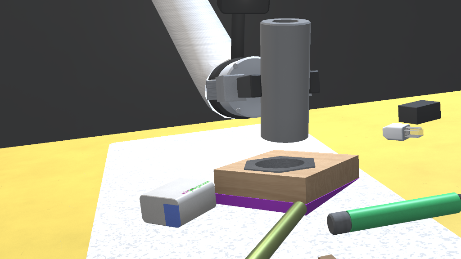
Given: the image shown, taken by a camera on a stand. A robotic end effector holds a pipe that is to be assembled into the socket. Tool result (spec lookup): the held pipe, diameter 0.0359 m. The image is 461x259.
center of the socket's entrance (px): (279, 163)
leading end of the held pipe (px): (284, 135)
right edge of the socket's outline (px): (304, 162)
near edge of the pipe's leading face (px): (284, 142)
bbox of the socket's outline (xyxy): [255, 158, 304, 168]
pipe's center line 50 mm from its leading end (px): (284, 70)
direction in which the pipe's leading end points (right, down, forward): [0.02, 0.96, 0.29]
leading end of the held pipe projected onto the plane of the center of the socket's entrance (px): (285, 164)
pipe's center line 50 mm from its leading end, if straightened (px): (281, 69)
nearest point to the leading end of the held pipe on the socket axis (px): (278, 134)

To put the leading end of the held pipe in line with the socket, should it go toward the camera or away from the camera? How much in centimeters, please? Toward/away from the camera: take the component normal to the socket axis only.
Hard to tell from this view: somewhere between 1.0 cm toward and 0.7 cm away. I'd look again from closer, or from another side.

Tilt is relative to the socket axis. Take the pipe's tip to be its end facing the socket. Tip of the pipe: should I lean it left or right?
Right.

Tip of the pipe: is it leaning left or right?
Left.

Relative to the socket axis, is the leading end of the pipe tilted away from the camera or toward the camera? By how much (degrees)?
away, 9°

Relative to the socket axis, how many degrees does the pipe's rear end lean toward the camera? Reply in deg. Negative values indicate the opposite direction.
9
